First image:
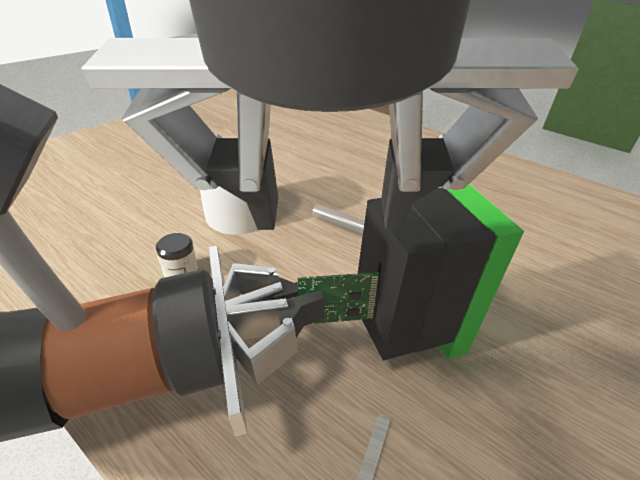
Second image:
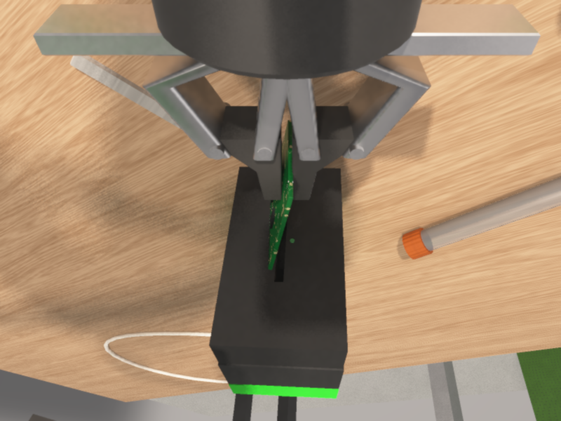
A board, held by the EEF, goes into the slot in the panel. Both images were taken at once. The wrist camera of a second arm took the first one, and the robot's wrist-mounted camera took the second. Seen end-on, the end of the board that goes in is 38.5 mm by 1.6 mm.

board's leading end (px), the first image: (375, 296)
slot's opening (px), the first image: (376, 286)
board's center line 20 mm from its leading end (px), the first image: (343, 298)
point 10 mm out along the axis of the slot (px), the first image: (361, 289)
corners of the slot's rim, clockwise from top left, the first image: (379, 260), (381, 264), (373, 310), (370, 306)
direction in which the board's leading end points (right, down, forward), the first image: [0.99, -0.05, 0.13]
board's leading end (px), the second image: (270, 231)
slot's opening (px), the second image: (281, 240)
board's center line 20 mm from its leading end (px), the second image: (278, 204)
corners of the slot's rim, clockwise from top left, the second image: (280, 204), (288, 204), (283, 282), (274, 281)
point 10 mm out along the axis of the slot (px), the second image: (280, 227)
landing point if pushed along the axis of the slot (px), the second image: (271, 234)
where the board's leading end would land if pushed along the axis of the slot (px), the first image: (378, 295)
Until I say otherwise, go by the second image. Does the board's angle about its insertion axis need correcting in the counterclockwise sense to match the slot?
No.
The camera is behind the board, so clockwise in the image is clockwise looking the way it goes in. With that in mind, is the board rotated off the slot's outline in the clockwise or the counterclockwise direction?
It's rotated off in the counterclockwise direction.
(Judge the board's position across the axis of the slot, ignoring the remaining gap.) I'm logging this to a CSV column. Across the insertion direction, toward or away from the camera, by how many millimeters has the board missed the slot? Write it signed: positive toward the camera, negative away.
-3.8
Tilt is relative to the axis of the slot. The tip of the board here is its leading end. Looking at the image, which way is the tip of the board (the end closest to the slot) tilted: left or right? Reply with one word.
left
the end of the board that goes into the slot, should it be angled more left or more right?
right
